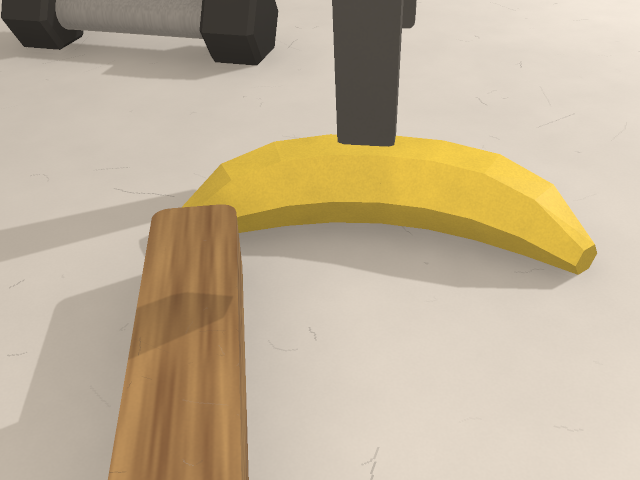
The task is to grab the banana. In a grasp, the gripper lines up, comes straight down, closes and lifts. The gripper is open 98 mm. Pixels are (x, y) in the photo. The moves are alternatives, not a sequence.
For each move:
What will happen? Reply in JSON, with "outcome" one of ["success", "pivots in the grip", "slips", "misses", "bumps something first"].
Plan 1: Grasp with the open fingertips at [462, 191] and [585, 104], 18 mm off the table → {"outcome": "bumps something first"}
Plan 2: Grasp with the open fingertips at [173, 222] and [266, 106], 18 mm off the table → {"outcome": "bumps something first"}
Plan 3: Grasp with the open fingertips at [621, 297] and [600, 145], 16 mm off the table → {"outcome": "misses"}
